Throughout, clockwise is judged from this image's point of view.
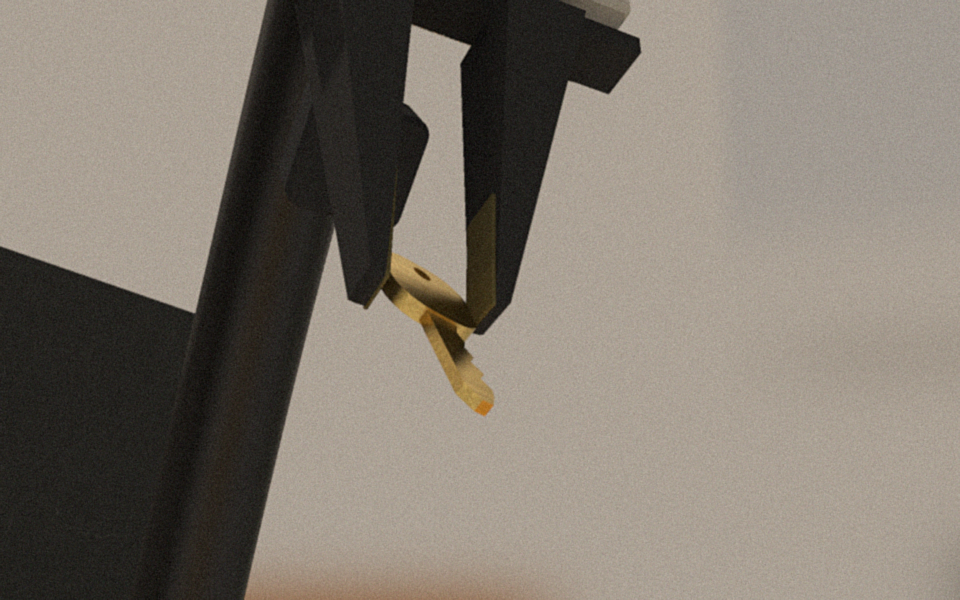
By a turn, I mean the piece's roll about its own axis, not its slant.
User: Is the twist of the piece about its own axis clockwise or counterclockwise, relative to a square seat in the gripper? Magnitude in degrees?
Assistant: 16 degrees clockwise
